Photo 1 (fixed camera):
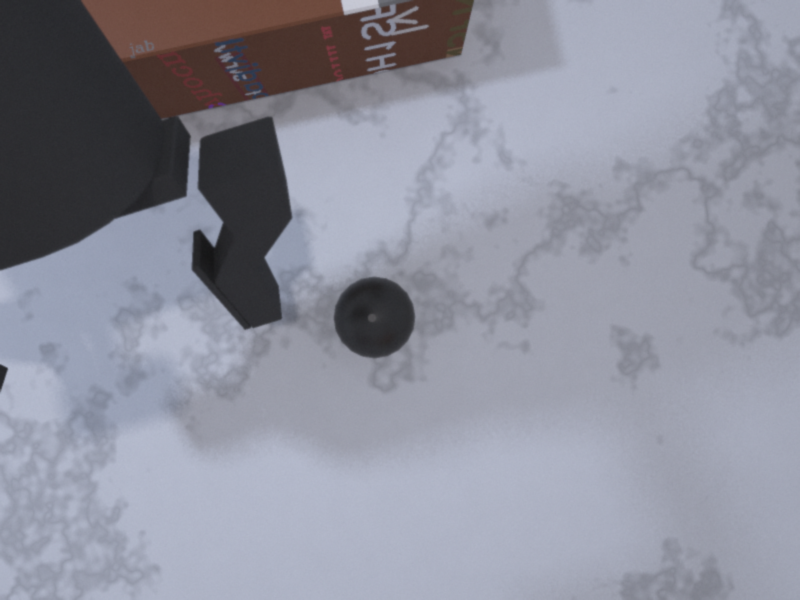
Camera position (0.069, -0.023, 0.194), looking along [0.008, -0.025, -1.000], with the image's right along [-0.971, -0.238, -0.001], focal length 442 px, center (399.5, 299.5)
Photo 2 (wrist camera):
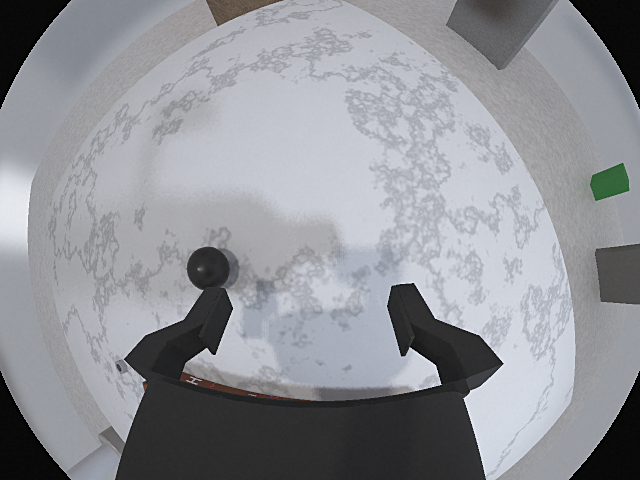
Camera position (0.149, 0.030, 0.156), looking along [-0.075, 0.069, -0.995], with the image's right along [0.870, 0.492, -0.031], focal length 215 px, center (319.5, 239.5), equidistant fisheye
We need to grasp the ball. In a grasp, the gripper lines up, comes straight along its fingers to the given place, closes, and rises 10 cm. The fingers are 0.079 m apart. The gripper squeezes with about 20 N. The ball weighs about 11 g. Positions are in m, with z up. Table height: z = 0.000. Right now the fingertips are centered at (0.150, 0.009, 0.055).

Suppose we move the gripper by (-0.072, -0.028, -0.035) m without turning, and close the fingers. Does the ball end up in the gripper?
Yes.
